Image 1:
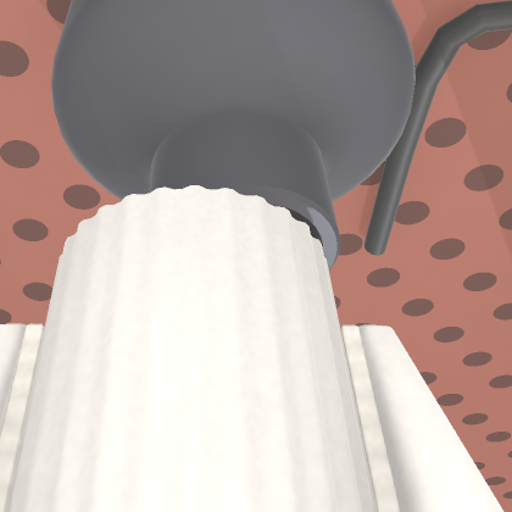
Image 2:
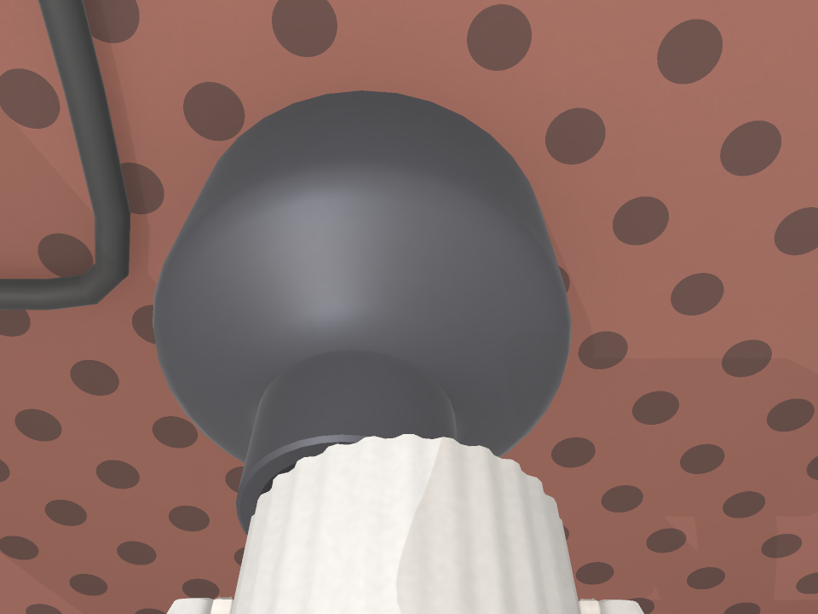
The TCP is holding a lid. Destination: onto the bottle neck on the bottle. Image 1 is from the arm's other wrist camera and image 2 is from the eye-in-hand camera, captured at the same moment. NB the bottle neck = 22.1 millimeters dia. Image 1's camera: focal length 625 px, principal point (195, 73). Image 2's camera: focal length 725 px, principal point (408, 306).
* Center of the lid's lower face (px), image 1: (192, 278)
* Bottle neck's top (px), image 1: (242, 254)
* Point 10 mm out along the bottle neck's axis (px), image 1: (248, 337)
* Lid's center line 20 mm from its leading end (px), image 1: (191, 483)
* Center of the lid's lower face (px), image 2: (406, 542)
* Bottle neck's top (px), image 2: (349, 518)
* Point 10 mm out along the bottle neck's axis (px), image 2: (341, 613)
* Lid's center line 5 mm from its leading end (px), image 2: (406, 590)
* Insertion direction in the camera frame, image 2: [0.00, -0.58, 0.81]
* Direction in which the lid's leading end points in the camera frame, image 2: [0.00, -0.60, 0.80]
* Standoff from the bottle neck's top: 3.0 mm
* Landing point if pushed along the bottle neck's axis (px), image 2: (406, 516)
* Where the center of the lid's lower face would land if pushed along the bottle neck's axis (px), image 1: (192, 255)
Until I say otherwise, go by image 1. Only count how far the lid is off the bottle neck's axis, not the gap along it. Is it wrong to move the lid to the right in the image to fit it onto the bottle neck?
No
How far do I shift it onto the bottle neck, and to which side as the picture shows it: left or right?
5.6 mm to the right
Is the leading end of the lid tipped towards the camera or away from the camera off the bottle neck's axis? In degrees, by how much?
Away, 1.0 deg
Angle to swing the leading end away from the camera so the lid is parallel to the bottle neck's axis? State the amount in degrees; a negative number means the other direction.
-1.0
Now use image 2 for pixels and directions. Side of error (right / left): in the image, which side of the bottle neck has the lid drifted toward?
Right
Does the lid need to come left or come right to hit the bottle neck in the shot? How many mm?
Left, 5.6 mm
